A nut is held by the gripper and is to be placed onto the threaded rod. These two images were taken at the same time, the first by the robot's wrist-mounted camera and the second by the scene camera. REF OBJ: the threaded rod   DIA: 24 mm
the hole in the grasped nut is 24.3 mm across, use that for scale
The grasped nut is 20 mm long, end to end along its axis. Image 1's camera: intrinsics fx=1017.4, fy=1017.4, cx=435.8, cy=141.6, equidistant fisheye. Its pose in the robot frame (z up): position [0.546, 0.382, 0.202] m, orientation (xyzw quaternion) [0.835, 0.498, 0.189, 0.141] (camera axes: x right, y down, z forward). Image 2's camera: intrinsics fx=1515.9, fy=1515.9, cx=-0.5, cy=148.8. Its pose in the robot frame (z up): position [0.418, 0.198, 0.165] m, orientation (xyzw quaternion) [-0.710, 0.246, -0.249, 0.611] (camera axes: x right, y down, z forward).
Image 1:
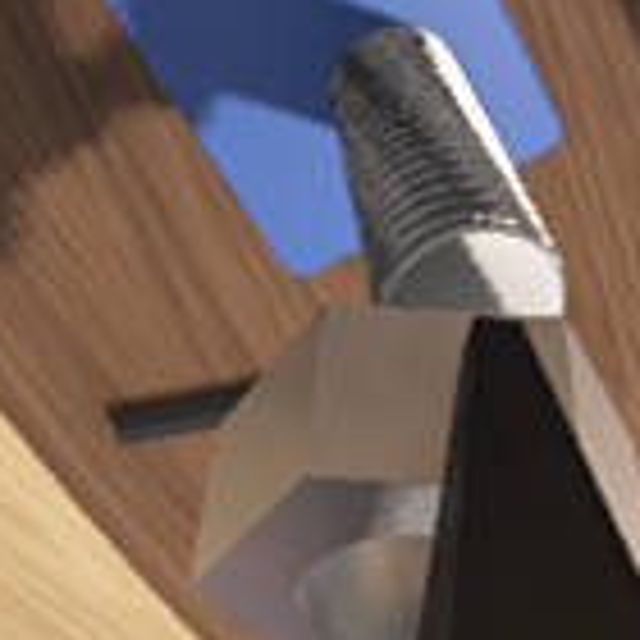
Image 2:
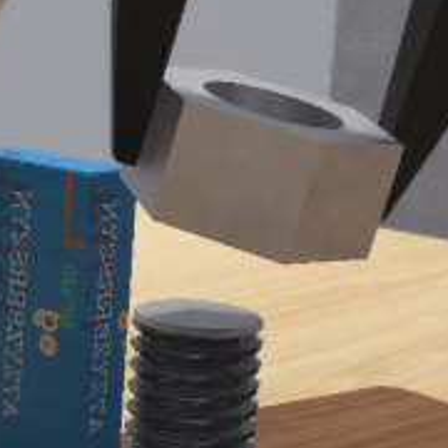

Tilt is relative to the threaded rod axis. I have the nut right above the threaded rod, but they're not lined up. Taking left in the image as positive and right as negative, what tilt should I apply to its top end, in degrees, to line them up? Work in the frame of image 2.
11.8°

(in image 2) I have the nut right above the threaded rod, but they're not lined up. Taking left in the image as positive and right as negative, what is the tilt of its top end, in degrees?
-11.8°

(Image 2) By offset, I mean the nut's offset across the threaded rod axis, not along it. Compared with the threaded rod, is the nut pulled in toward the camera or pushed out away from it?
Pulled in

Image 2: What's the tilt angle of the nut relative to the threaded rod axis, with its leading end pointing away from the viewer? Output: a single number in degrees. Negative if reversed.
+5.9

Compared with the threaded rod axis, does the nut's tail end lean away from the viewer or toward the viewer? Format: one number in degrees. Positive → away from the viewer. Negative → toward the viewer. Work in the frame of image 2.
-5.9
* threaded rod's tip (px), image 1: [475, 311]
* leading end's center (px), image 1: [429, 439]
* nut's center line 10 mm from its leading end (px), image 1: [428, 515]
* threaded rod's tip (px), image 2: [198, 313]
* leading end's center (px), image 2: [239, 217]
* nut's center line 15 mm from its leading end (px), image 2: [264, 134]
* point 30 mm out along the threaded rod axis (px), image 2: [210, 145]
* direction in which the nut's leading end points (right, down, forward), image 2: [-0.24, 0.94, 0.25]
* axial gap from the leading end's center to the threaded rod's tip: 18.8 mm
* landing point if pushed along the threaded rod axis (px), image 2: [231, 325]
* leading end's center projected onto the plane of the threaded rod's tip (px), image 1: [402, 335]
